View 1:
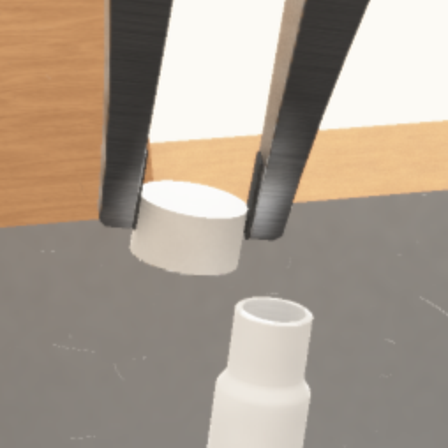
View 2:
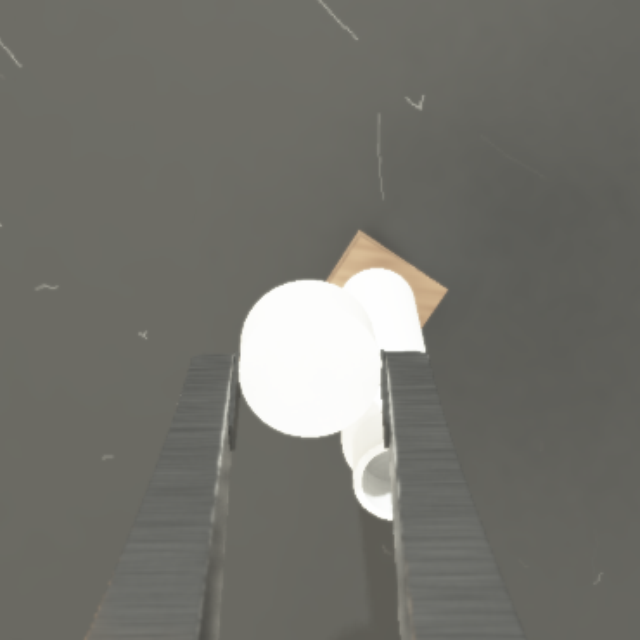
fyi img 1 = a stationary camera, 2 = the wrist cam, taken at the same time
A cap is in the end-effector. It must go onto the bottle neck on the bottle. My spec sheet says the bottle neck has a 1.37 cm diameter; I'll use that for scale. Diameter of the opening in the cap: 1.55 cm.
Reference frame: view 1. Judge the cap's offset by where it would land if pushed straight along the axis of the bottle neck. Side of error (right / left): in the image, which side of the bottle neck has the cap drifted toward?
Left
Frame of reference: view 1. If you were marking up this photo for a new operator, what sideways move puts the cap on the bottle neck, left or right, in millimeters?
Right, 17 mm
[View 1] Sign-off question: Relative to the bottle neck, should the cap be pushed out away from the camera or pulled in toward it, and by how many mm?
In toward the camera, 20 mm
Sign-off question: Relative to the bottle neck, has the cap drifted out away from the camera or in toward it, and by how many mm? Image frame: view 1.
Out away from the camera, 20 mm
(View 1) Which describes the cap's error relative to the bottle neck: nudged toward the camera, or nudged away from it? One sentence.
It's nudged away from the camera.
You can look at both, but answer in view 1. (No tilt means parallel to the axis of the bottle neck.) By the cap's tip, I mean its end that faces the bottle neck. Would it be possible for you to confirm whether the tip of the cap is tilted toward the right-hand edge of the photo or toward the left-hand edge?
It is tilted toward the left-hand edge.
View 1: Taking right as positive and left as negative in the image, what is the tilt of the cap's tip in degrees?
-2°
